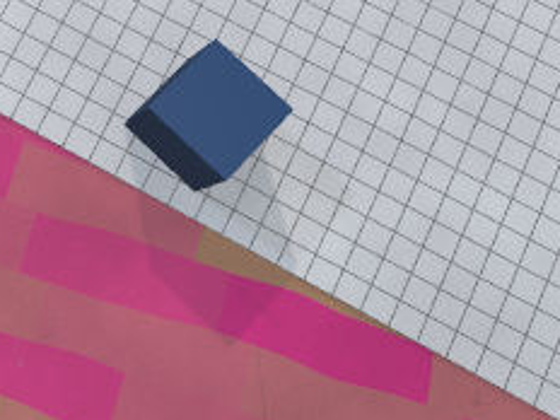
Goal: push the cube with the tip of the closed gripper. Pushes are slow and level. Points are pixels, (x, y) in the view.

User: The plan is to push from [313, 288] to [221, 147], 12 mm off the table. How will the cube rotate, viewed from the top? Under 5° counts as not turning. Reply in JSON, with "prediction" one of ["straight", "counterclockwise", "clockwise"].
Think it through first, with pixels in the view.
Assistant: In the view, it goes mostly up.
The center of mass is at [204, 117].
The push's line passes through the center of mass.
Pushing up, through the center of mass, slides it with almost no turn.
Answer: {"prediction": "straight"}
